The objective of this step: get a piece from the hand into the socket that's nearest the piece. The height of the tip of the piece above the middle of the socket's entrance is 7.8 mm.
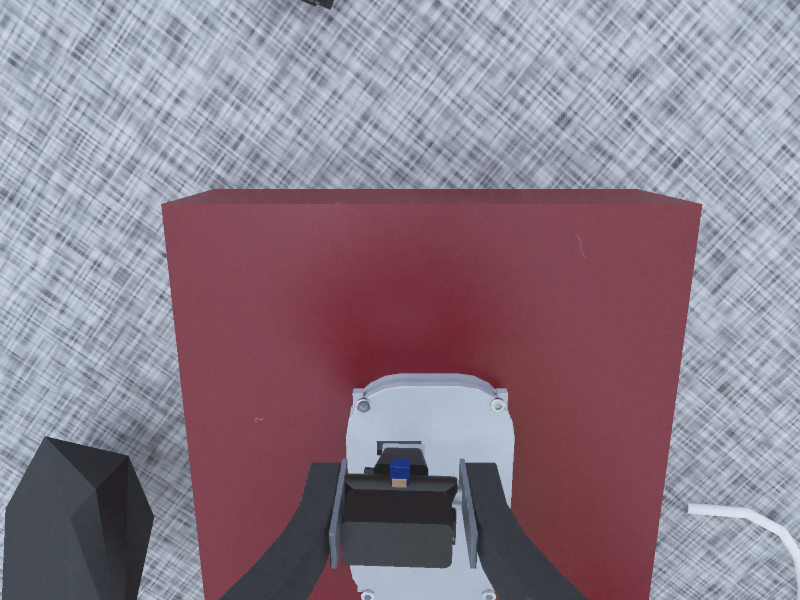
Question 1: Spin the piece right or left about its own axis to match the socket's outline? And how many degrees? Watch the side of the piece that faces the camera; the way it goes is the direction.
0 degrees
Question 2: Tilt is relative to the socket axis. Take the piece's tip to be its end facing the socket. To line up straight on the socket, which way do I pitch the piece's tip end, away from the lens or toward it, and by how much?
Away from the lens, 4°
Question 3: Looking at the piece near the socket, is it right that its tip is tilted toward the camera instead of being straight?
Yes
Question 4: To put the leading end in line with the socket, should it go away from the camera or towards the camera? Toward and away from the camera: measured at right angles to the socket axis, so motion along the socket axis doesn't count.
away
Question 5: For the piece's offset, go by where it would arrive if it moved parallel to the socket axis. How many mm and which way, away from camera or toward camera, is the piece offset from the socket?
4 mm toward the camera.
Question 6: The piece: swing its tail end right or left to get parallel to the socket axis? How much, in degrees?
3 degrees right
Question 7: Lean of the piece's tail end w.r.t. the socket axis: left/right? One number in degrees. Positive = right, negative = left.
-3
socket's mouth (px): (399, 448)
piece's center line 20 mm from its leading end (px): (400, 494)
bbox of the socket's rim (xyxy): [376, 440, 421, 455]
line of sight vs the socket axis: 29 degrees
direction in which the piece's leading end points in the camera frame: [0.05, -0.34, 0.94]
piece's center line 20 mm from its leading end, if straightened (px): (404, 490)
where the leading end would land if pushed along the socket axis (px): (403, 435)
